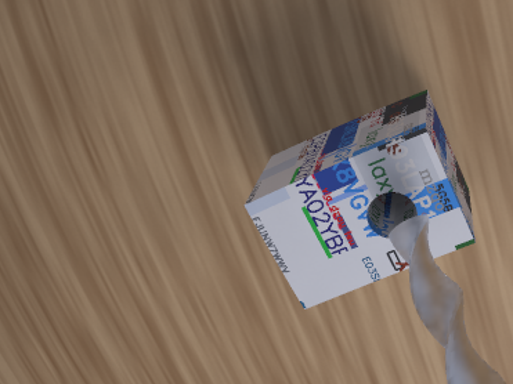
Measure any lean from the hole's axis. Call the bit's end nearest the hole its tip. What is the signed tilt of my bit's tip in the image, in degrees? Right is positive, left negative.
-17°
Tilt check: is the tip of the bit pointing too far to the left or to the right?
left
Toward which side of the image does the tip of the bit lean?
Left
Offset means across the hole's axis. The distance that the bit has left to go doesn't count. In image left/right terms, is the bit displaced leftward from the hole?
No
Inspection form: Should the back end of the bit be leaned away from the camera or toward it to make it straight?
The back end should be leaned 11° toward the camera.
